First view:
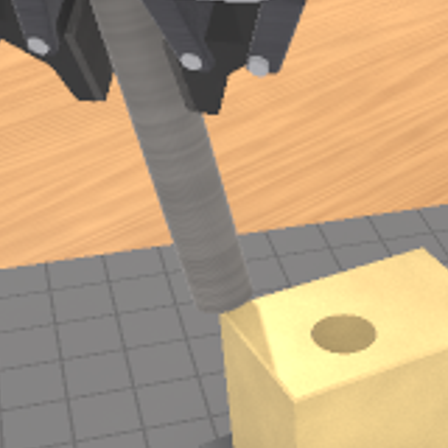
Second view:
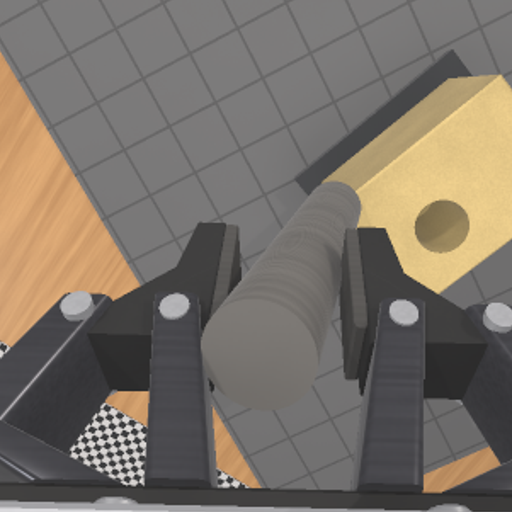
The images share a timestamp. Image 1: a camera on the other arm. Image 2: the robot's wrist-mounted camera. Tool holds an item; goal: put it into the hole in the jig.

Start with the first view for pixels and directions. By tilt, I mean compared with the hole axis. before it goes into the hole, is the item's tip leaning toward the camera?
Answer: yes
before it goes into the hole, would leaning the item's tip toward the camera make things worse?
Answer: yes
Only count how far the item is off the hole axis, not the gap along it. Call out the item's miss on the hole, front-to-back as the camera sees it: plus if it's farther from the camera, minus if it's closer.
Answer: +16 mm
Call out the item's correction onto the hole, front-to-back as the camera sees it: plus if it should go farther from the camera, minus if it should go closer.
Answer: -16 mm
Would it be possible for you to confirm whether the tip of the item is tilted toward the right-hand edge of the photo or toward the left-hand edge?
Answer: It is tilted toward the right-hand edge.
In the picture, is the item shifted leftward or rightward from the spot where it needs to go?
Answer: It's shifted leftward.
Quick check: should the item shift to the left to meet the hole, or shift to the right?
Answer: It should shift to the right.
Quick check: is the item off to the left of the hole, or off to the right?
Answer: It's off to the left.
